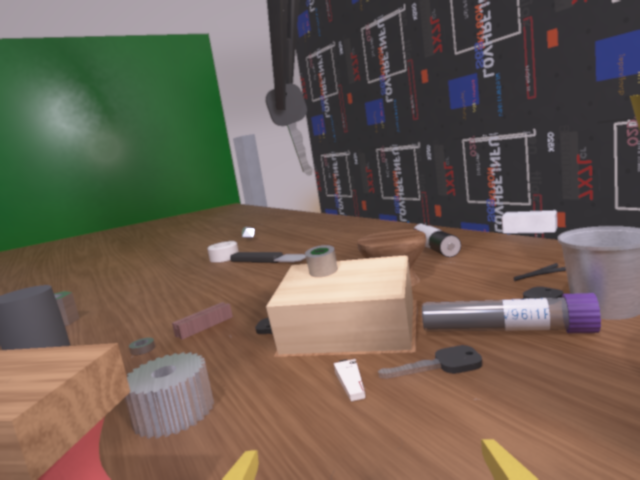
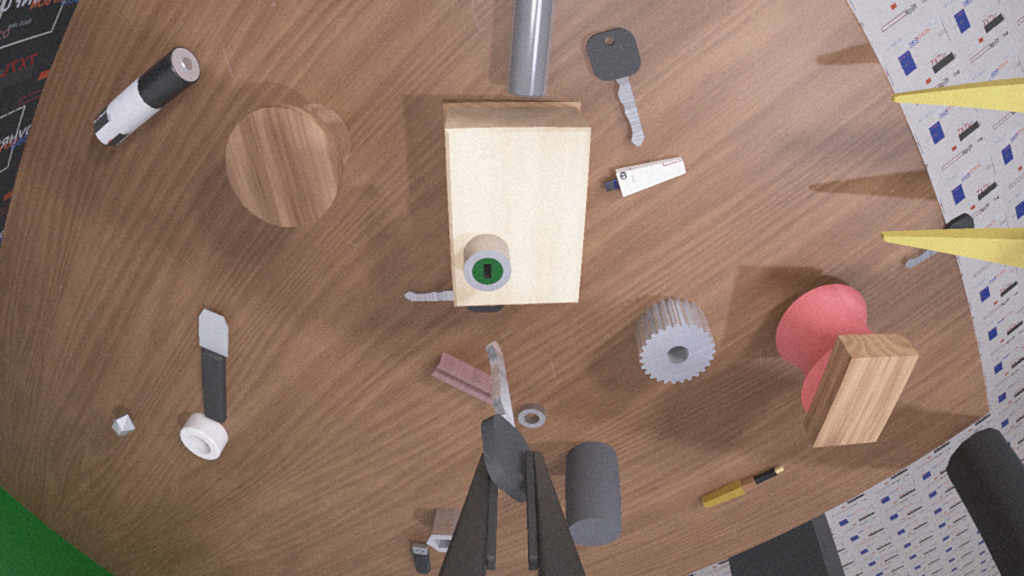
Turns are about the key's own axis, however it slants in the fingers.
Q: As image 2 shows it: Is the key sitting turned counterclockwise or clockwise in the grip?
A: Counterclockwise
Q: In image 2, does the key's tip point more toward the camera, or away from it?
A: Away
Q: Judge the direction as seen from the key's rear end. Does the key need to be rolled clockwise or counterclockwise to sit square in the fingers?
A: Clockwise
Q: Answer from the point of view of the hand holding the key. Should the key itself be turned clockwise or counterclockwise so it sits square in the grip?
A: Clockwise
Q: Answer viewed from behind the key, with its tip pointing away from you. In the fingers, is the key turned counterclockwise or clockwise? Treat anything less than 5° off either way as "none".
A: Counterclockwise
